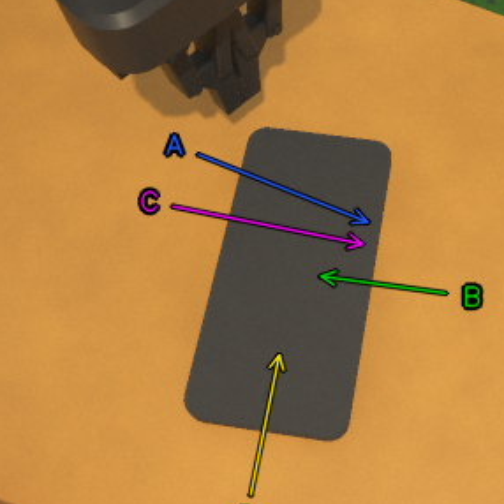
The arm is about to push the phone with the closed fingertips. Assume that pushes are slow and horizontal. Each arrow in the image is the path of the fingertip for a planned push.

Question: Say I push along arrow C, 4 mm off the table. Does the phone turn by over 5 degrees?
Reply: Yes.
